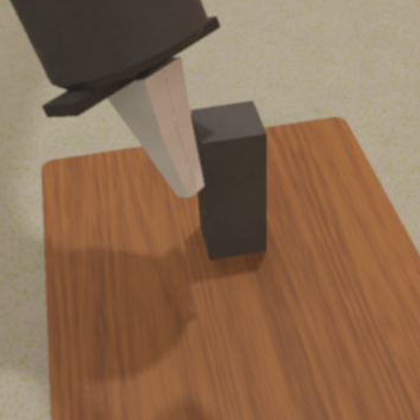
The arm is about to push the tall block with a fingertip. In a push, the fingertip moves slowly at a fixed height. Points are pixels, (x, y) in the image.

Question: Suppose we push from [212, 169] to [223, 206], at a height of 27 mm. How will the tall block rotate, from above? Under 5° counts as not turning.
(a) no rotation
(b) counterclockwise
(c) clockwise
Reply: b
